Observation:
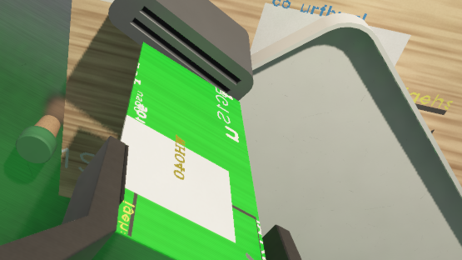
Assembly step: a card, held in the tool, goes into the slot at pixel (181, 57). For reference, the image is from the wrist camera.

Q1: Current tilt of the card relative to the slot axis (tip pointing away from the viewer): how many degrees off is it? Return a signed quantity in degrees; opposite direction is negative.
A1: -2
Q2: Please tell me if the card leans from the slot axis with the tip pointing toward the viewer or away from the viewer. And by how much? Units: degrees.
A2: 2° toward
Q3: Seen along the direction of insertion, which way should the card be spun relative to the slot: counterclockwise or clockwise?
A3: It should be spun clockwise.
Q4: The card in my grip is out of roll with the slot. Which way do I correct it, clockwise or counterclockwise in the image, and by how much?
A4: Clockwise, by 2°.
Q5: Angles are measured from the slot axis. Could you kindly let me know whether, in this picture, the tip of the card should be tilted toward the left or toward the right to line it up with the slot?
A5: The tip should be tilted toward the right.
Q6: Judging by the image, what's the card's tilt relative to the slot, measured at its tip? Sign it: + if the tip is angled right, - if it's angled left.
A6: -5°
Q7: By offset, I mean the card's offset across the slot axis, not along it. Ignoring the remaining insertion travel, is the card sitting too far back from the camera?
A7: Yes.
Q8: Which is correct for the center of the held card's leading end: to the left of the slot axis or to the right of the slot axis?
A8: right
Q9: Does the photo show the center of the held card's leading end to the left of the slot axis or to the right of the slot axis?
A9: right
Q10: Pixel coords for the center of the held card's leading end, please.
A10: (192,73)
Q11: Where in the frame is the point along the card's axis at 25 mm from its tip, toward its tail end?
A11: (192,110)
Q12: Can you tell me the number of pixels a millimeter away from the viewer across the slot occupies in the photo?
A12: 1.9
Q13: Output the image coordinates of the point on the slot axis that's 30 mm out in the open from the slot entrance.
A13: (173,95)
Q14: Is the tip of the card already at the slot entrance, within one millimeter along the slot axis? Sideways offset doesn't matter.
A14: no
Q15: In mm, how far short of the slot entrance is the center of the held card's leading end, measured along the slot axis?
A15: 5 mm
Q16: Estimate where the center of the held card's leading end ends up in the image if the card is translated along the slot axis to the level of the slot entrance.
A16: (193,67)
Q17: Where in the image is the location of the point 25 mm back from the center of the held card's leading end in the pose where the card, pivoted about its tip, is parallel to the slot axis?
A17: (187,106)
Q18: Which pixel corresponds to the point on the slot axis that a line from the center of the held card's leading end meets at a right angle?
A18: (180,63)
